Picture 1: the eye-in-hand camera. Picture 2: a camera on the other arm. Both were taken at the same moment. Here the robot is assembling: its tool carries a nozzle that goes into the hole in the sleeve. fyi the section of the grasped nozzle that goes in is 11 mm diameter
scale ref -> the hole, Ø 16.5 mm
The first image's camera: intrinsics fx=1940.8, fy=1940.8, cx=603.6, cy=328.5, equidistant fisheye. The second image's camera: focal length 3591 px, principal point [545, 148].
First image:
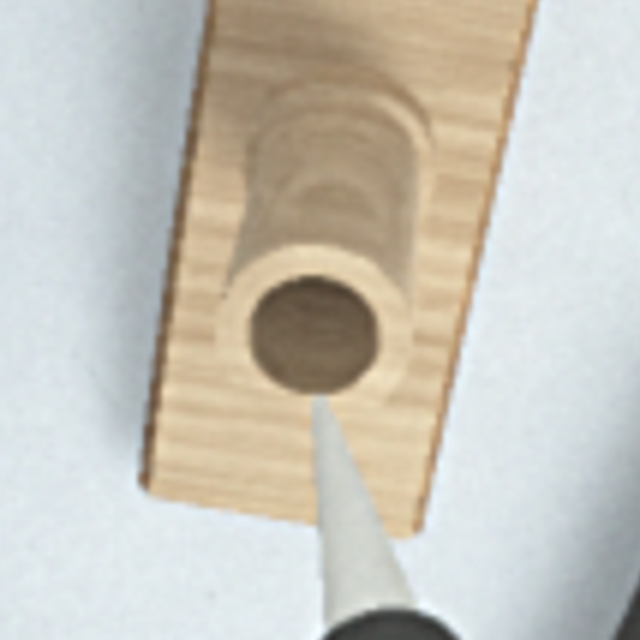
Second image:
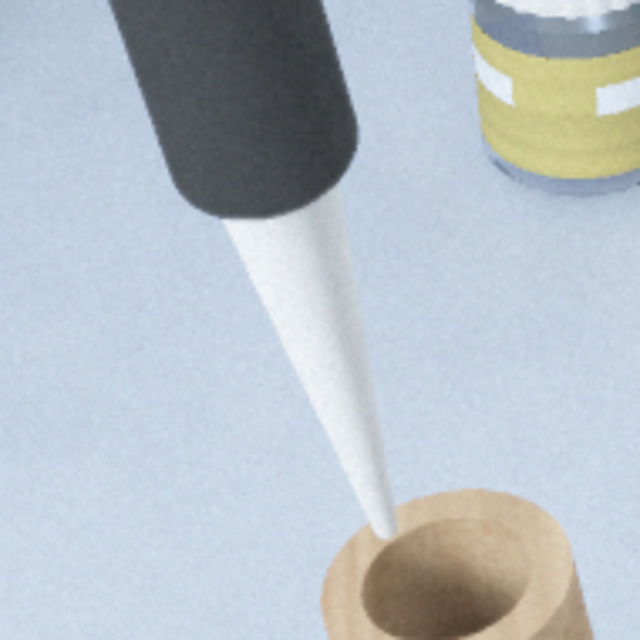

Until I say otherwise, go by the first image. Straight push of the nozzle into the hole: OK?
No. Swing the nozzle's rear end 10° left, pivoting on its tip. Move the nozzle 3.8 mm closer to the camera. Then slide it straight in.
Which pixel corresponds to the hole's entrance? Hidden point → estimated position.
[313, 336]
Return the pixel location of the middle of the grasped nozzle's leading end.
[319, 403]
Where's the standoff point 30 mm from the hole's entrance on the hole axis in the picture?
[295, 460]
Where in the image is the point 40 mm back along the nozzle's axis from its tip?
[366, 594]
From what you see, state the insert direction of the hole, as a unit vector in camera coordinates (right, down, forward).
[-0.07, -0.44, 0.89]
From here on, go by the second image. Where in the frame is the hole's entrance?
[446, 579]
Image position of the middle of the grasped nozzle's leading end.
[386, 528]
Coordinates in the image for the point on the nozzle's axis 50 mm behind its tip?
[272, 175]
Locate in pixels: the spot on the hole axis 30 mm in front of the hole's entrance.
[378, 344]
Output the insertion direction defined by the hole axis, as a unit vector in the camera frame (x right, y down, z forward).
[0.19, 0.78, 0.60]
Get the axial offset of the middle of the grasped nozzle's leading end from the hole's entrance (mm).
9.6 mm
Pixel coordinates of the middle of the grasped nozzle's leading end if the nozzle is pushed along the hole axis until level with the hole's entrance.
[408, 601]
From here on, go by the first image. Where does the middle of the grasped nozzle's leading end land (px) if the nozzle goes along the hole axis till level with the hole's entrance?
[324, 366]
